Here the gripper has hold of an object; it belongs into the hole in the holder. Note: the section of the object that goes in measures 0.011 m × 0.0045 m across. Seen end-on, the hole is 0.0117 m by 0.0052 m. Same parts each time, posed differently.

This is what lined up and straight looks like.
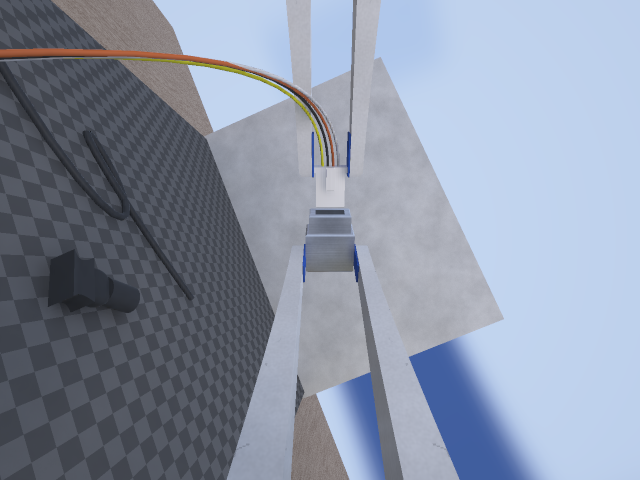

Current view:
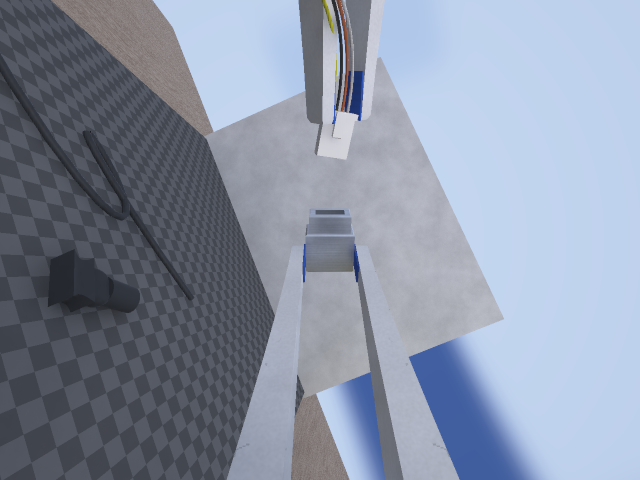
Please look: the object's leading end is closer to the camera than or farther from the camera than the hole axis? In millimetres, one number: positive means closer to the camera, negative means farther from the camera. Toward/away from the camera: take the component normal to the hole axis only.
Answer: 5
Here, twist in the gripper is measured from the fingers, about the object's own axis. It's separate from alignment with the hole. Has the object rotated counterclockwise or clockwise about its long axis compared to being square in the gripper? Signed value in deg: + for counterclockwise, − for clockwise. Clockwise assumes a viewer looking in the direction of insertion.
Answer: -28
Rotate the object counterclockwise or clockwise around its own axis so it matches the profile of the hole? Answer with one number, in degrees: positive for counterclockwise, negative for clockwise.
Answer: -14
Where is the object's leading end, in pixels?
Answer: (330, 156)
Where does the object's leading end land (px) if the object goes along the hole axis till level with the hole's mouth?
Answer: (329, 216)
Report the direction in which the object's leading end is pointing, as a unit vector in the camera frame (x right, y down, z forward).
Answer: [-0.19, 0.90, 0.40]

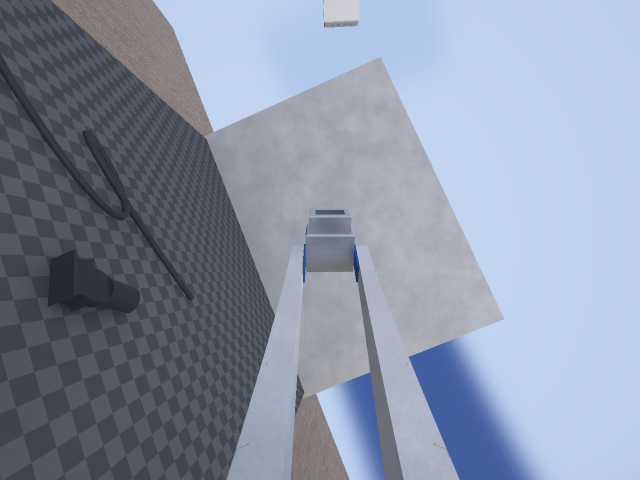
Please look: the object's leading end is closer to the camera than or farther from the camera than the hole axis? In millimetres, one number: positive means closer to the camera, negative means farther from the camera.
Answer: 2
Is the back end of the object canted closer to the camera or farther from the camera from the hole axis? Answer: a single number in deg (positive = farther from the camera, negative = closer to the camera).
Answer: 9
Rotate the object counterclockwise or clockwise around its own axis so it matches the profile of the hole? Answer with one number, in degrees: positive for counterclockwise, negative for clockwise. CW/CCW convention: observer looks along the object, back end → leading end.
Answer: 0
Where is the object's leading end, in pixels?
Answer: (341, 24)
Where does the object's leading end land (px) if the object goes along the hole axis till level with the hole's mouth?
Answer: (337, 213)
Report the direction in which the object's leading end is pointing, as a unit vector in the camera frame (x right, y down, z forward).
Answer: [0.04, 0.97, 0.25]

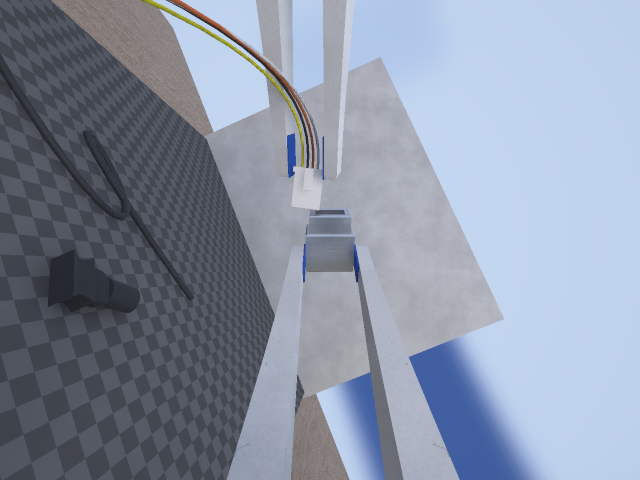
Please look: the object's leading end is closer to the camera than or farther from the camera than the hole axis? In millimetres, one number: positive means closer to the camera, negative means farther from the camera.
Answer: 0
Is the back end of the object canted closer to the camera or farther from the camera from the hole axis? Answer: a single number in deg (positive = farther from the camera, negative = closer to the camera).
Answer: 13
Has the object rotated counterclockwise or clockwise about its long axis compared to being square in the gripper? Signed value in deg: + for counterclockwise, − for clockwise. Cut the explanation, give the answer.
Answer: 14
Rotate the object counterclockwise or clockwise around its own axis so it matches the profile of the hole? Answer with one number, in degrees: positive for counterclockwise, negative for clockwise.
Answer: 1
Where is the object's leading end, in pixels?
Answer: (305, 208)
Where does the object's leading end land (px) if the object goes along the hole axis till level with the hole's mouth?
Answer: (305, 212)
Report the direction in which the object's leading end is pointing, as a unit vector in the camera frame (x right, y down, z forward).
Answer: [-0.12, 0.97, 0.19]

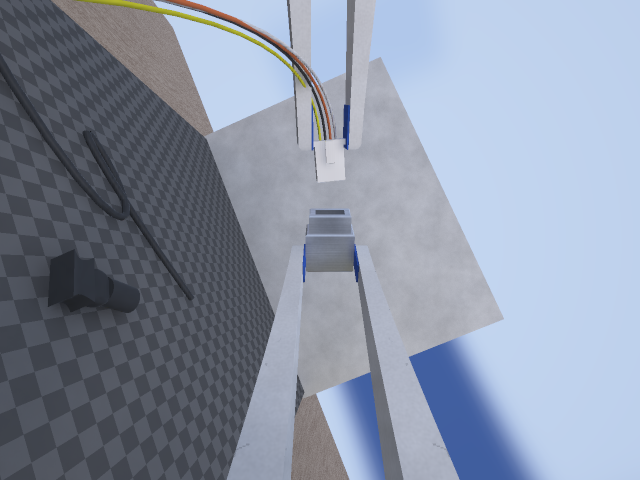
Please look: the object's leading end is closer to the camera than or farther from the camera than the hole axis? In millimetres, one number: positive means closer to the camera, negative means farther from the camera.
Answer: -5
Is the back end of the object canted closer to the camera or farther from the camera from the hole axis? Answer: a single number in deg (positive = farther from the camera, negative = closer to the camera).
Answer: 3
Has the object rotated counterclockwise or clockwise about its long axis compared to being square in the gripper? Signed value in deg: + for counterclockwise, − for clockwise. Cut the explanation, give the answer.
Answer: 0
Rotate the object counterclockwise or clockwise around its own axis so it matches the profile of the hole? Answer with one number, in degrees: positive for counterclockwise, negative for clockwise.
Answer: -8
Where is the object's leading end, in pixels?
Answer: (330, 180)
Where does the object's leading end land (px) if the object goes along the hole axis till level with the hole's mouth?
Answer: (330, 208)
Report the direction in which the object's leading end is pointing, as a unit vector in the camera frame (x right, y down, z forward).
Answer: [0.08, 0.93, 0.36]

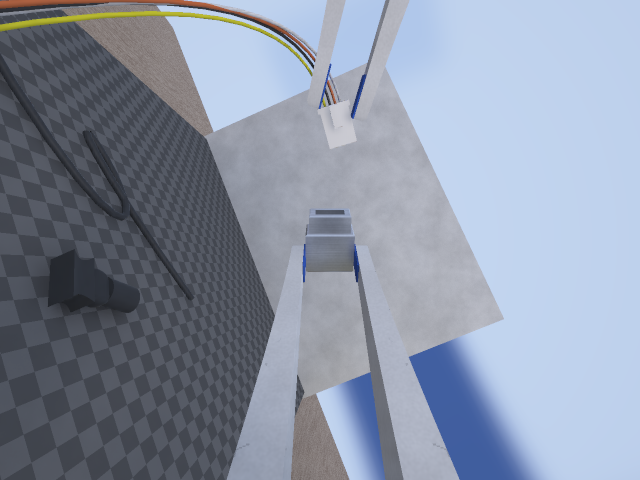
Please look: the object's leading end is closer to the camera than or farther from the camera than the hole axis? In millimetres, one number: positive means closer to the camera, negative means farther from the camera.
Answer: -11
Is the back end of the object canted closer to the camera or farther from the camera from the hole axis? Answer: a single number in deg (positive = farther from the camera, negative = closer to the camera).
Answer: 0
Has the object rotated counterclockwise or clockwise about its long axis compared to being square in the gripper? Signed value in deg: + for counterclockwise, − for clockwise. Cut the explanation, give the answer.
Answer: -1
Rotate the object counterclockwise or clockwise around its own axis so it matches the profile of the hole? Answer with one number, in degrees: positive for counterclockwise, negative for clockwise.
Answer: -1
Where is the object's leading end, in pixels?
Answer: (343, 145)
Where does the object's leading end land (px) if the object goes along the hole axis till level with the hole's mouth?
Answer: (341, 203)
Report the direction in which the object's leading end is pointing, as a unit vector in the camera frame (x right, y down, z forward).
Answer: [0.28, 0.89, 0.37]

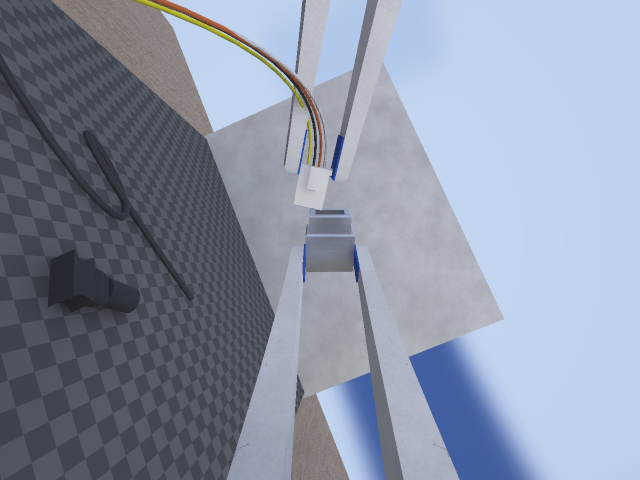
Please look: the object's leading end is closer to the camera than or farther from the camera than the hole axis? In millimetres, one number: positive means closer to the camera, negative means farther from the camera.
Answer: 3
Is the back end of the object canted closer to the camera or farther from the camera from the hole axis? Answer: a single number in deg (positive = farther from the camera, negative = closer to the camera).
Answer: 2
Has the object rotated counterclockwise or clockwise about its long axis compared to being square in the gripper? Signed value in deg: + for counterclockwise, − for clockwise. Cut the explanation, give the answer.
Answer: -10
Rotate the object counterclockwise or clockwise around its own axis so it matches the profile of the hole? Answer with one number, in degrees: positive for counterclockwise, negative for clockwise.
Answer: 1
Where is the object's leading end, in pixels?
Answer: (307, 206)
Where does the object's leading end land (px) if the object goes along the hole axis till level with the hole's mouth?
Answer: (308, 214)
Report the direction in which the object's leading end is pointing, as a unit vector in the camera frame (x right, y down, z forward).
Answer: [-0.20, 0.91, 0.36]

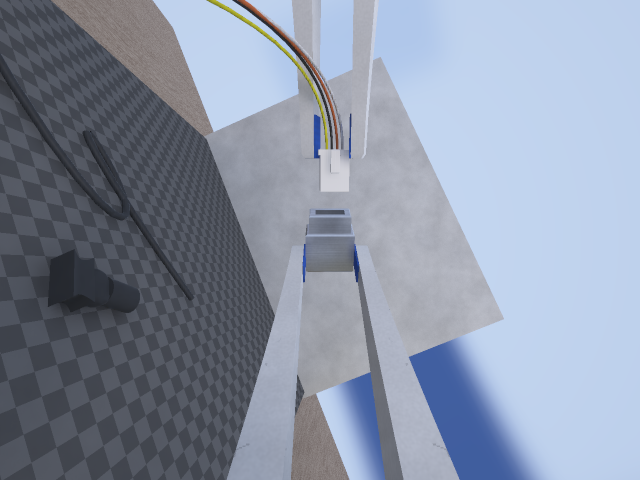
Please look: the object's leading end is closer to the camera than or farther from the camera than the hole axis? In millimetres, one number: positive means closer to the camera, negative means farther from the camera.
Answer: 0
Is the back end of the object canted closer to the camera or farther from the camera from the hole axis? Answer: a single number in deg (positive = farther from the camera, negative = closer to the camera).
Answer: 11
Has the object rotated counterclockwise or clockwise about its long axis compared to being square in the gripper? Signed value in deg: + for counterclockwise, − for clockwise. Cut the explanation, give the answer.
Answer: 17
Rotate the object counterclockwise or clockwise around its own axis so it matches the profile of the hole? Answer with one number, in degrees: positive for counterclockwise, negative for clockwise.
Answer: -4
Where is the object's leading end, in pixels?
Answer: (333, 191)
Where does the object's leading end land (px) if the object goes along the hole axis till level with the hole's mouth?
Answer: (333, 212)
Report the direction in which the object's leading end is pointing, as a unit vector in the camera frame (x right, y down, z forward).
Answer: [-0.01, 0.97, 0.22]
